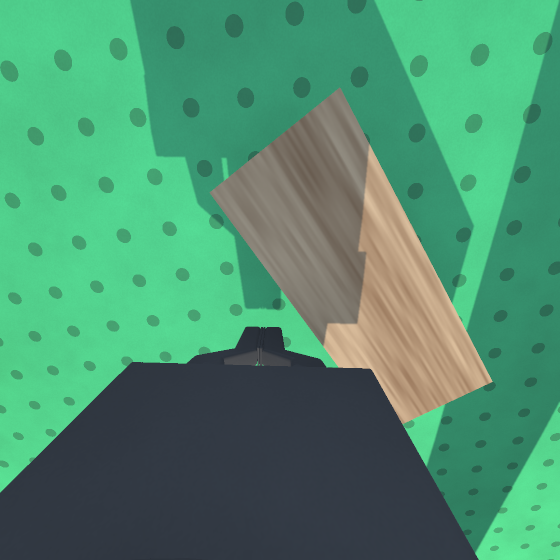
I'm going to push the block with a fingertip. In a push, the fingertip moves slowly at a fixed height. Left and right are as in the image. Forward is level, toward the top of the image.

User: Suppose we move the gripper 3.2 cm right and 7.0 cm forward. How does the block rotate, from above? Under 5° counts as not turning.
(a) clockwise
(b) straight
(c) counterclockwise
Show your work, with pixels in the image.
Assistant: The push goes from (263, 334) to (322, 214).
In the image, it goes mostly up.
The center of mass is at (355, 285). Projected to the push's height, it's at (350, 280).
The push's line passes left of the center of mass.
Pushing up, left of the center of mass, turns it clockwise.
Answer: a
